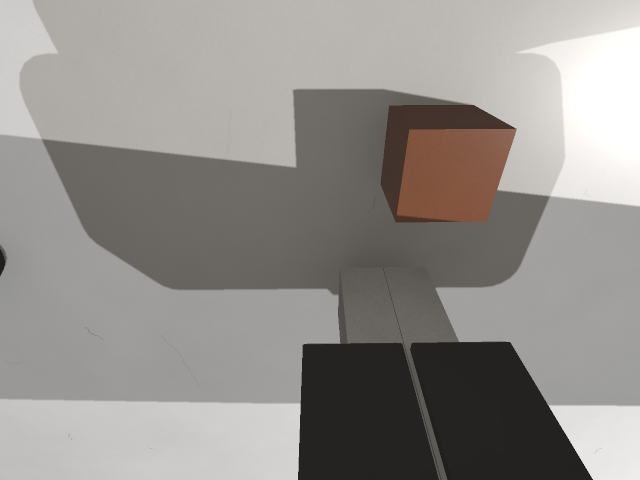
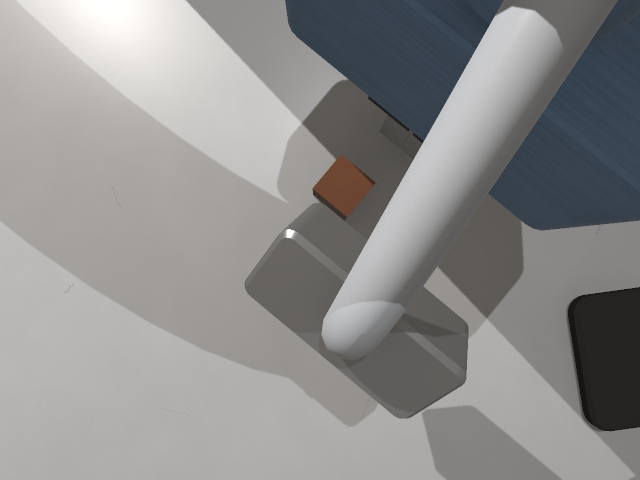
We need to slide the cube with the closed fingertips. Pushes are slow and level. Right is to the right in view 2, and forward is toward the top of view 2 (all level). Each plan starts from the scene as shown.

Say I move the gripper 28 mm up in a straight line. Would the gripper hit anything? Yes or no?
No

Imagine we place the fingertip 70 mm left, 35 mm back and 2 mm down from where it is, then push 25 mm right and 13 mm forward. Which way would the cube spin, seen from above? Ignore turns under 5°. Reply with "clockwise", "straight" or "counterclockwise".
clockwise

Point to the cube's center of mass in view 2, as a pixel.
[342, 189]
